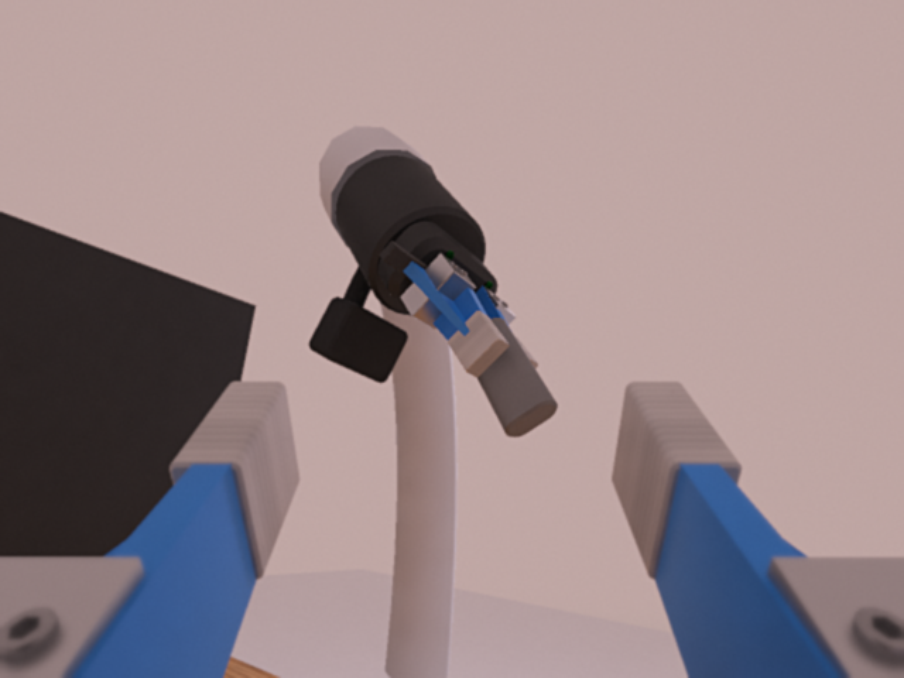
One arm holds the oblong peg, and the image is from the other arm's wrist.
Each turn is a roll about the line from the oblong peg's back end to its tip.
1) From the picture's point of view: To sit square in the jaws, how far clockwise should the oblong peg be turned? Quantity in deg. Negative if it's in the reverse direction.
-11.1
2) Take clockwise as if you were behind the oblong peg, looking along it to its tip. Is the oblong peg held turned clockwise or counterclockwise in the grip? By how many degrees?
counterclockwise, 11.1°
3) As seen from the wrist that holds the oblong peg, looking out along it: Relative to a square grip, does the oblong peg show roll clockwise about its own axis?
no
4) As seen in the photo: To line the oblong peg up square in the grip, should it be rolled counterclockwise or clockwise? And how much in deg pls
counterclockwise, 11.1°
